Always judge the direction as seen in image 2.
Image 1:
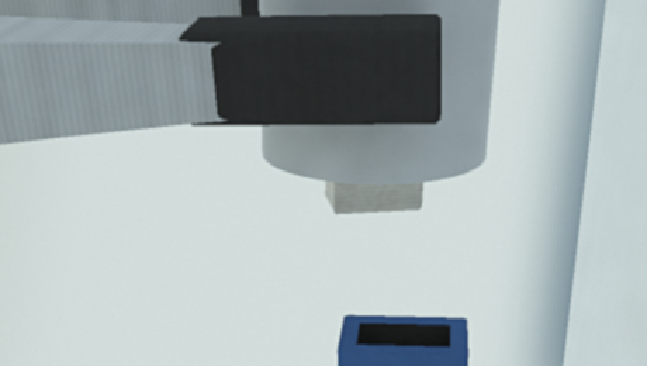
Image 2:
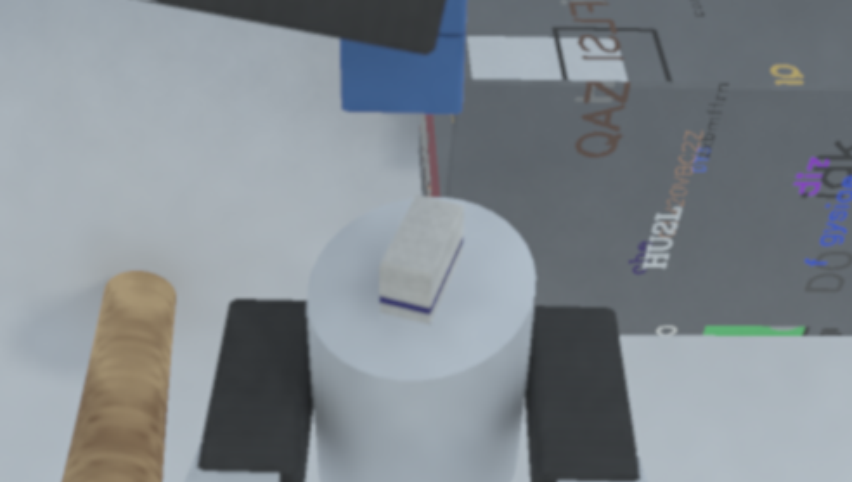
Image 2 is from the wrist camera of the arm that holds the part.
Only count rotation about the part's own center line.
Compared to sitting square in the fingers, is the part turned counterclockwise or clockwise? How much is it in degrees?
Clockwise, 17.2°
